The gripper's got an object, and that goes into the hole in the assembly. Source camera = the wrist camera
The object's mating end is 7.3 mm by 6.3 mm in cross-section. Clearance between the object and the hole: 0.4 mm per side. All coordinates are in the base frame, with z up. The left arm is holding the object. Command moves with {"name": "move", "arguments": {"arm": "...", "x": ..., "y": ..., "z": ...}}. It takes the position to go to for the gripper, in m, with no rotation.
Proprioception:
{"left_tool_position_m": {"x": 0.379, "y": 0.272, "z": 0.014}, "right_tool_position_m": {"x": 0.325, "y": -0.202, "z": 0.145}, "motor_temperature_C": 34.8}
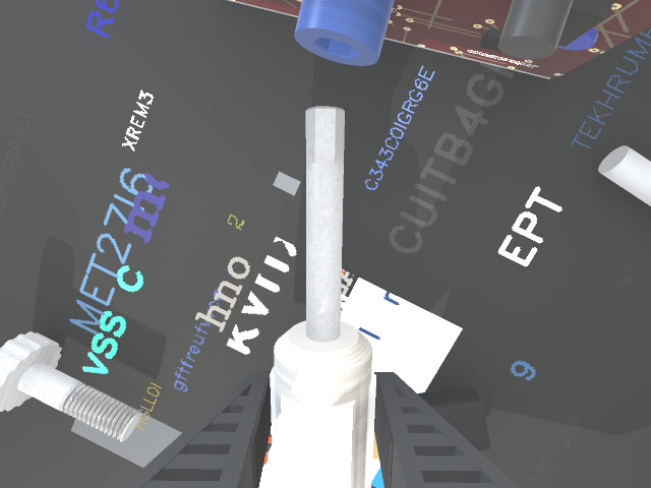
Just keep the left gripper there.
{"name": "move", "arguments": {"arm": "left", "x": 0.379, "y": 0.272, "z": 0.014}}
